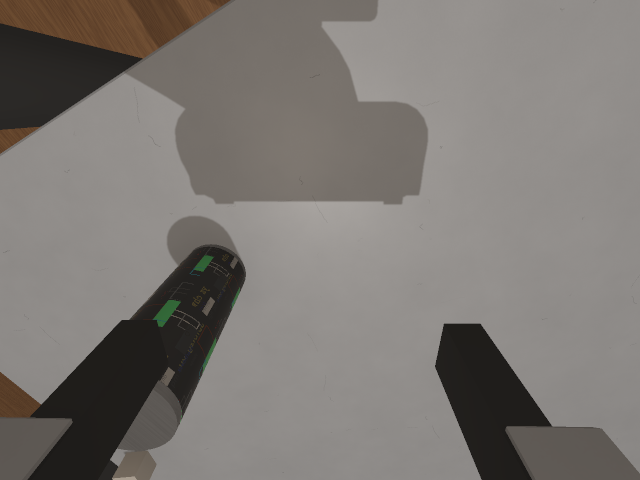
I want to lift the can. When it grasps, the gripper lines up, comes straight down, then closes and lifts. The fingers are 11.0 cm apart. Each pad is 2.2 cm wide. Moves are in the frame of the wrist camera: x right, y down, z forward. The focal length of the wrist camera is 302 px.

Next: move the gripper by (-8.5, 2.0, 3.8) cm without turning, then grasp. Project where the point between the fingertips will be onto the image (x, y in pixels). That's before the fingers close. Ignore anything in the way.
(143, 354)

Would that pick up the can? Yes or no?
Yes

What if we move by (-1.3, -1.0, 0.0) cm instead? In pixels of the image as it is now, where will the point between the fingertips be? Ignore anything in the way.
(268, 315)

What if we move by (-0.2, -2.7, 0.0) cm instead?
(295, 273)
